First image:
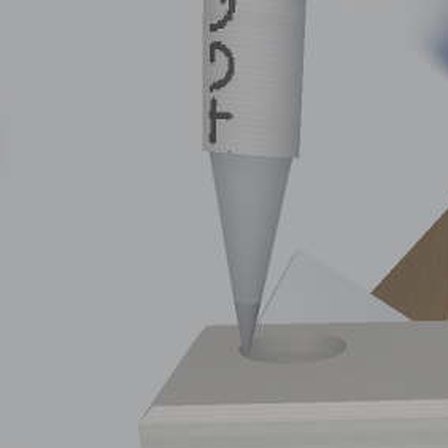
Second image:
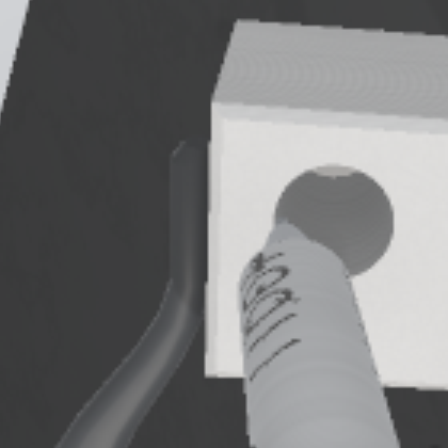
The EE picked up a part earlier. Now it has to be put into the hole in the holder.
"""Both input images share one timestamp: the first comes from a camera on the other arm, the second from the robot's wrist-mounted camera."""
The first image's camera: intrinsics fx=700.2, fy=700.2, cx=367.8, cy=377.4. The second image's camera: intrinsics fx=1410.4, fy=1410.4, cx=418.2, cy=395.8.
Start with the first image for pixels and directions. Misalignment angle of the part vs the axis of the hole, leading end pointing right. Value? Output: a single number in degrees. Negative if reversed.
-5
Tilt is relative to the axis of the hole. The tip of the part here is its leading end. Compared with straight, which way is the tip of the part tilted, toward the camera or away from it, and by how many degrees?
Toward the camera, 2°
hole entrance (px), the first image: [293, 346]
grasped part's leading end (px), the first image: [246, 346]
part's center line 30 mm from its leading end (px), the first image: [253, 87]
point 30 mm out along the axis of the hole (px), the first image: [280, 87]
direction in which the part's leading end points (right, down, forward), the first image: [-0.08, 0.95, 0.30]
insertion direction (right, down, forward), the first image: [0.01, 0.94, 0.34]
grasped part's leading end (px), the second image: [282, 221]
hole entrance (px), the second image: [334, 223]
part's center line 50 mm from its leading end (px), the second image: [317, 413]
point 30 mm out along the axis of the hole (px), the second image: [333, 332]
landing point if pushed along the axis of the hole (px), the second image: [282, 220]
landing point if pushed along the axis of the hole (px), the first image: [246, 347]
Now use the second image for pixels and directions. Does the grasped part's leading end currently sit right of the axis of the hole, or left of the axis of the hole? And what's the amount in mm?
left, 5.8 mm
